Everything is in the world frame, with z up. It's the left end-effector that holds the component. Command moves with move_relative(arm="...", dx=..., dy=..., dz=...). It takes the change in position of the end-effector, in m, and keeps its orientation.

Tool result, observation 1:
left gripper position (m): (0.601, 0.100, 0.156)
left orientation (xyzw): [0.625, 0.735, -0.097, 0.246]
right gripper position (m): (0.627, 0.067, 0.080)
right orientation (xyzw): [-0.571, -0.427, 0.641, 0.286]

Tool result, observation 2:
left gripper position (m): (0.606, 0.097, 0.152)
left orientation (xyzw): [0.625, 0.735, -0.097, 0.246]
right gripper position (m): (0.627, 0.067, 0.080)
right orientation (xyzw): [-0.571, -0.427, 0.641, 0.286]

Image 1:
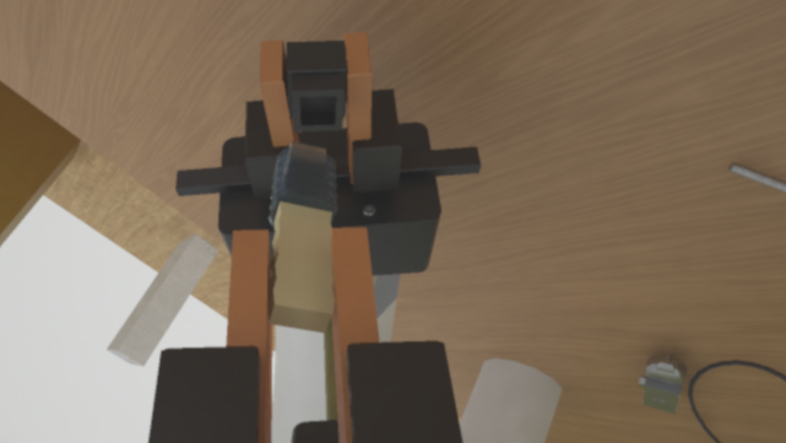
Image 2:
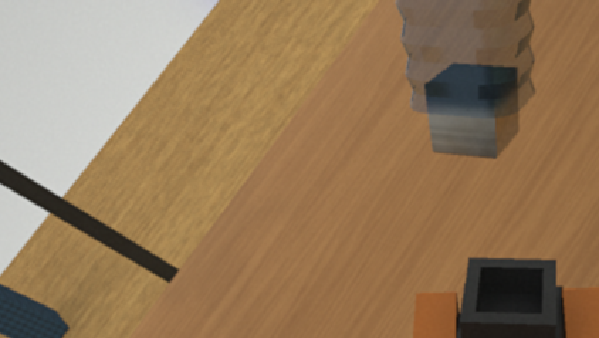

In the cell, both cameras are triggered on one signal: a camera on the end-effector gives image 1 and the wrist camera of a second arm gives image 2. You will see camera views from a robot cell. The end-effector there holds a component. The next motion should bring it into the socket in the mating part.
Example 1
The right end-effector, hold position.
move_relative(arm="right", dx=0.000, dy=0.000, dz=0.000)
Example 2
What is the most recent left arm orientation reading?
[0.625, 0.735, -0.097, 0.246]
